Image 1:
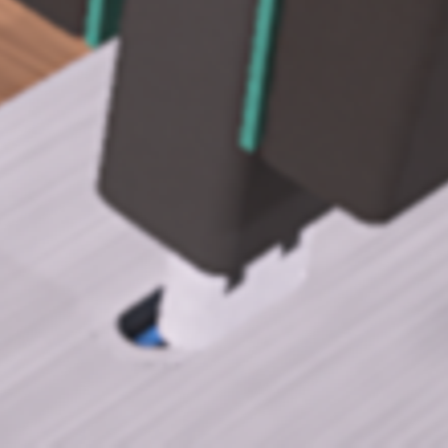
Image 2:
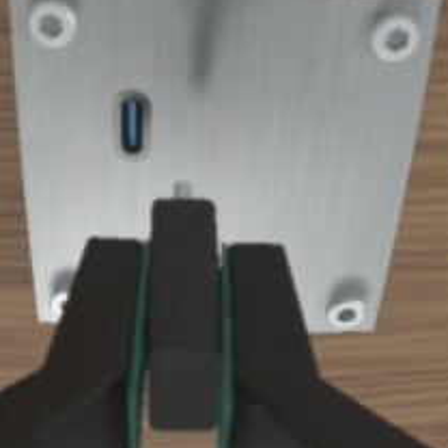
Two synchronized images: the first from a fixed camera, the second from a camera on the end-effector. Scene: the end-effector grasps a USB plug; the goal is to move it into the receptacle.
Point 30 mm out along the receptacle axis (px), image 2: (108, 278)
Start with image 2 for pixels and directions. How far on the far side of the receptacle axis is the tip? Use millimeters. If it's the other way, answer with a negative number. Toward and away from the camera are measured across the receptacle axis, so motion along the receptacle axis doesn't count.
6.2
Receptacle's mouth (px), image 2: (132, 126)
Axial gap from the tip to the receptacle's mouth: 7.9 mm
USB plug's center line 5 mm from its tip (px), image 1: (246, 215)
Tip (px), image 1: (231, 305)
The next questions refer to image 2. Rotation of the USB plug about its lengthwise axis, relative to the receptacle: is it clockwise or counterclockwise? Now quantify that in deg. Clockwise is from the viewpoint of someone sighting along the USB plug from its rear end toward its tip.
0 deg
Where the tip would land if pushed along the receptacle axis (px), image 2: (183, 170)
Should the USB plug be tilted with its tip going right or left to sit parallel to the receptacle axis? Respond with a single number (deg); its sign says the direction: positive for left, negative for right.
-2
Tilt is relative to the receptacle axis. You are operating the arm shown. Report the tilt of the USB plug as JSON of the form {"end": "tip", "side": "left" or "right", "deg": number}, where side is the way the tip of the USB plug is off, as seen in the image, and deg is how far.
{"end": "tip", "side": "left", "deg": 2}
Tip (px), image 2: (182, 205)
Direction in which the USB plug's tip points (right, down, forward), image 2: [-0.03, -0.45, 0.89]
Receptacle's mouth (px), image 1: (190, 299)
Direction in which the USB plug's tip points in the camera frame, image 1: [-0.10, 0.88, 0.47]
